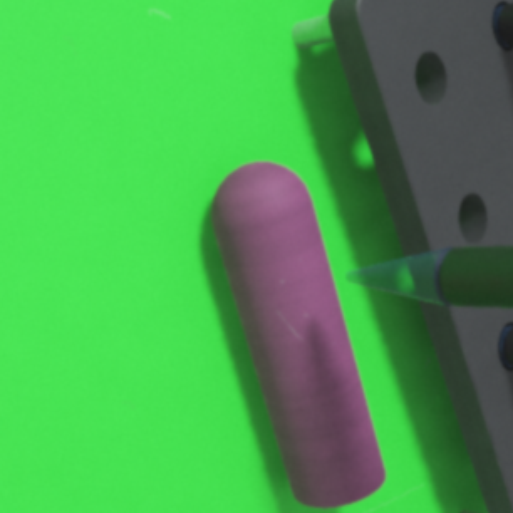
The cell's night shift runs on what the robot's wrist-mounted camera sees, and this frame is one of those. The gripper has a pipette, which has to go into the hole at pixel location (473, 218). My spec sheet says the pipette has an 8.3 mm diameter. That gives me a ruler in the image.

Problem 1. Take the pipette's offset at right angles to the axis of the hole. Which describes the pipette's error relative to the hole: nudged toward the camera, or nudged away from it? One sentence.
It's nudged toward the camera.
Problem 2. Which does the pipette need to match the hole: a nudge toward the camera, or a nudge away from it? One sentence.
It needs a nudge away from the camera.
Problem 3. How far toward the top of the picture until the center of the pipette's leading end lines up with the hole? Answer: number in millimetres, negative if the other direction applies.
+9.3
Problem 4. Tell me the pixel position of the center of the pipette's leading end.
(348, 276)
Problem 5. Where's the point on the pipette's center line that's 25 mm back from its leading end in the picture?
(496, 276)
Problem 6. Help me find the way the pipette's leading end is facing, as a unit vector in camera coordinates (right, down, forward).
[-0.60, 0.00, 0.80]
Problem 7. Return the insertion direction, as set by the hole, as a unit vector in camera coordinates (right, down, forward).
[-0.61, 0.00, 0.79]
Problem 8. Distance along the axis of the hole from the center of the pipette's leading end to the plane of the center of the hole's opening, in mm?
8.6 mm
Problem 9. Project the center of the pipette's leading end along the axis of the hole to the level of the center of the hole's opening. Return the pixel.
(306, 276)
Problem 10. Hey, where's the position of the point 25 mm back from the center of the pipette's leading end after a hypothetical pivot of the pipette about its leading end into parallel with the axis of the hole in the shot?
(497, 276)
